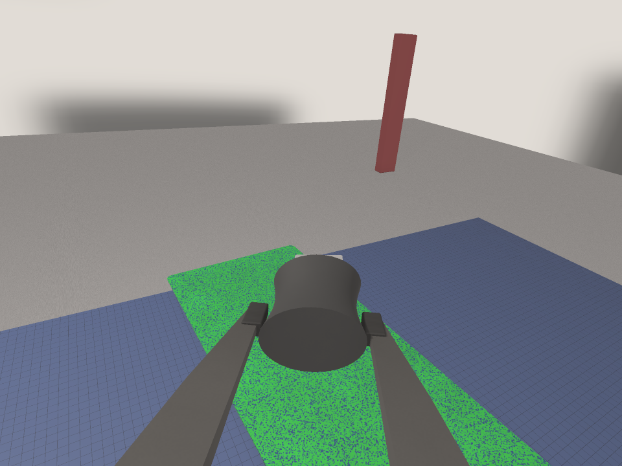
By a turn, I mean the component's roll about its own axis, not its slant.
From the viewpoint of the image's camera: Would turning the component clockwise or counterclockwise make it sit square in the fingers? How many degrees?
5° clockwise
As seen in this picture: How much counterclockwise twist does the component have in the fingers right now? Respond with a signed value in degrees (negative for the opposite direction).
5
